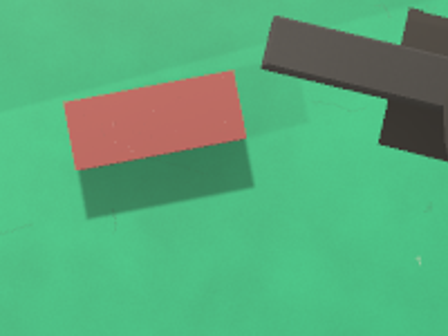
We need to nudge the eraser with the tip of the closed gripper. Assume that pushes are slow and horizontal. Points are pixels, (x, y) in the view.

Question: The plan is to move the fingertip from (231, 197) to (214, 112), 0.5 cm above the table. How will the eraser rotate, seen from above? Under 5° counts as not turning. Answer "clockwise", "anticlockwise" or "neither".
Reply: anticlockwise
